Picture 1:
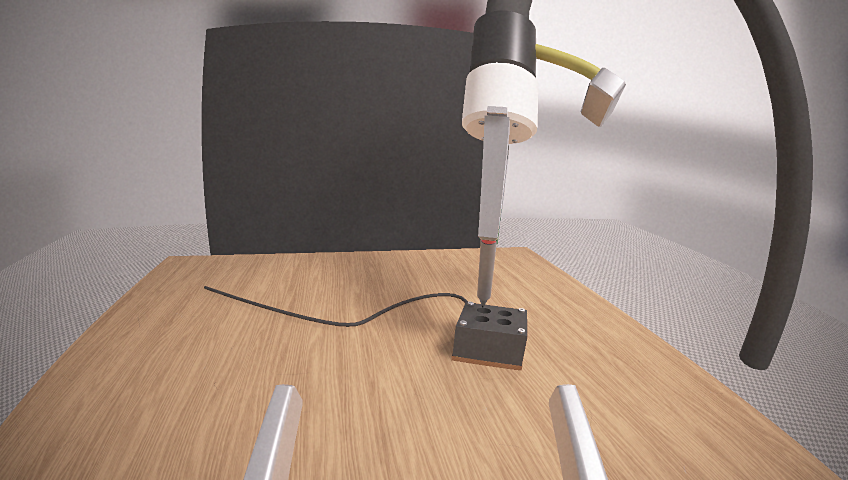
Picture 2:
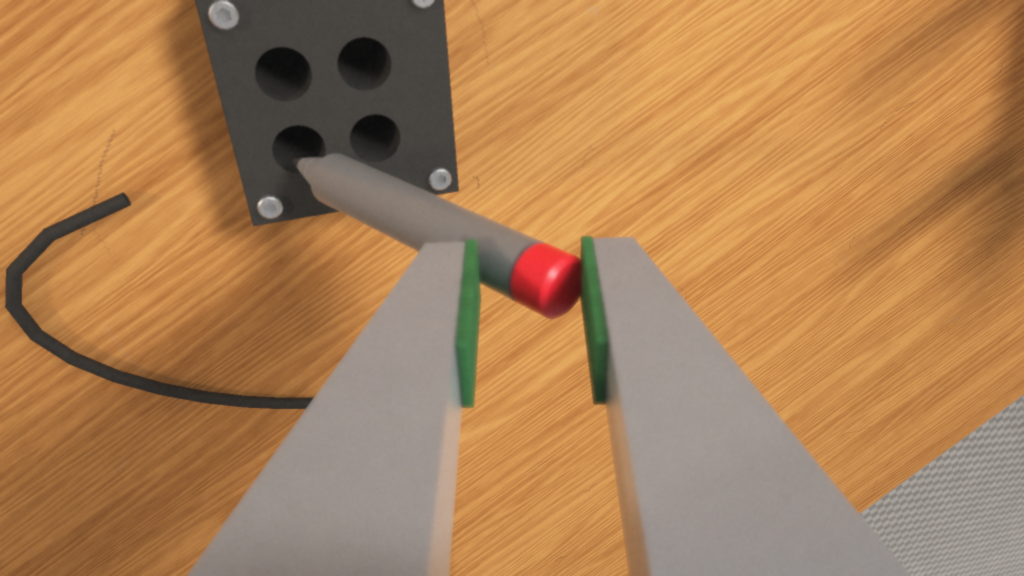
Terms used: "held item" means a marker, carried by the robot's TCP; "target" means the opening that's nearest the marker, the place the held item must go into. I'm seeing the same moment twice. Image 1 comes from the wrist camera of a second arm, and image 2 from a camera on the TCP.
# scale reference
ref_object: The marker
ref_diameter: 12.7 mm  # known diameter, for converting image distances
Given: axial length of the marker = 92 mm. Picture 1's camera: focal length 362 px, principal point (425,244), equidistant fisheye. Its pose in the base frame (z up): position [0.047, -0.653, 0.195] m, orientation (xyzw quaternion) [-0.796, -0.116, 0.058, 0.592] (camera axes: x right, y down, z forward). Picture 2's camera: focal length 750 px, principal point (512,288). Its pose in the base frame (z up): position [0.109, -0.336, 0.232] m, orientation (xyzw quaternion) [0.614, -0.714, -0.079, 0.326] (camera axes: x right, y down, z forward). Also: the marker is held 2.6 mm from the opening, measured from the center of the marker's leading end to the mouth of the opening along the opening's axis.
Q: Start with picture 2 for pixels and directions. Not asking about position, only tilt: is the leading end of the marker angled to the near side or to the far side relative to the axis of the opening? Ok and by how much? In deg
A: far side, 1°
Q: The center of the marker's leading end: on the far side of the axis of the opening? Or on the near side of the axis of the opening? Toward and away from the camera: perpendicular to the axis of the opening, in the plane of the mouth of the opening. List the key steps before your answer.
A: Picture 2: leading end at (294,160), opening at (299,149)
Picture 1: leading end at (482,307), opening at (484,310)
Let g be the gap along the axis, d the offset away from picture 2's camera, and s the offset to the right in picture 2
s ≈ -1.6 mm
In picture 2 it looks 2.5 mm out along the axis: 0.38 g + 0.92 d + 0.01 s = 2.5
In picture 1 it looks 3.1 mm out along the axis: 0.92 g + 0.03 d - 0.38 s = 3.1
Solving: g = 2.7 mm, d = 1.6 mm
Answer: far side
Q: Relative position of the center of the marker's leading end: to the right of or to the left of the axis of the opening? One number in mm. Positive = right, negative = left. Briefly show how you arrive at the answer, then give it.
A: Leading end at (294,160), opening at (299,149)
Gap along the axis ≈ 2.6 mm
Pushed straight in, it lands at (294,156)
Its miss has a component of 6.3 px left
Scale that way ≈ 3.96 px/mm
Offset = 6.3 / 3.96 = 1.6 mm
Answer: -1.6
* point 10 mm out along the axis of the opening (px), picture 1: (485,300)
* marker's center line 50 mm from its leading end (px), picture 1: (486,269)
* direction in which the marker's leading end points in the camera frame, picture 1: [0.05, 0.75, 0.65]
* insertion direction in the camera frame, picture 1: [-0.06, 0.97, 0.22]
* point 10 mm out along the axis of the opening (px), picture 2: (302,165)
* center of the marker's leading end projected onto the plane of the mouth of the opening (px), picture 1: (482,309)
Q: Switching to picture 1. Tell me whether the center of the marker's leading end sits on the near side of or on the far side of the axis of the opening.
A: far side
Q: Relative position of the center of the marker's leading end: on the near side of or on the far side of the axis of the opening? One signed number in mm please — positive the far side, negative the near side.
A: +1.7
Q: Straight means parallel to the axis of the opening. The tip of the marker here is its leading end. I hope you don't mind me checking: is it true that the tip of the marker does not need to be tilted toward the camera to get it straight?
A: No
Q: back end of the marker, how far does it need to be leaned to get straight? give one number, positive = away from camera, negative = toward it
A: +29°
